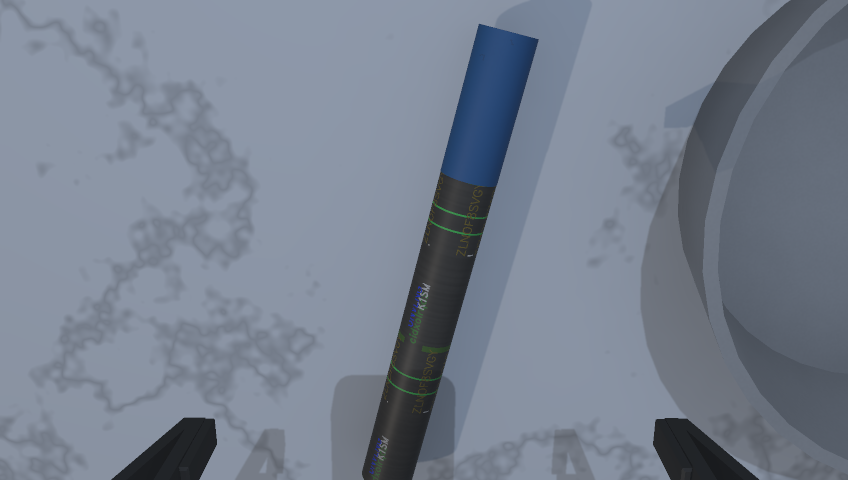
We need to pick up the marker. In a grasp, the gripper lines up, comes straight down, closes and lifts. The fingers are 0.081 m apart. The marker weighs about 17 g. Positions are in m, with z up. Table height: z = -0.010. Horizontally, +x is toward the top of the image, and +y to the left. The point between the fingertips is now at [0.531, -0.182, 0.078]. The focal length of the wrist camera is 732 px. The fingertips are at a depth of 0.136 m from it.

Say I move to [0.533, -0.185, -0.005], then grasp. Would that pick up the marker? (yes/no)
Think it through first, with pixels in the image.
Open fingertips: [304, 271] and [581, 270]
Their height above the table: 0.005 m
Way in: clear.
The fingers overlap it by 0.011 m from their tips.
Width at the pads: 0.017 m
Once gripped, the pads press on it about 15° from head-on.
Weight: about 17 g
Center of mass: [442, 274], 0.001 m horizontally from the middle of where it's gripped
The pads can hold that.
Answer: yes
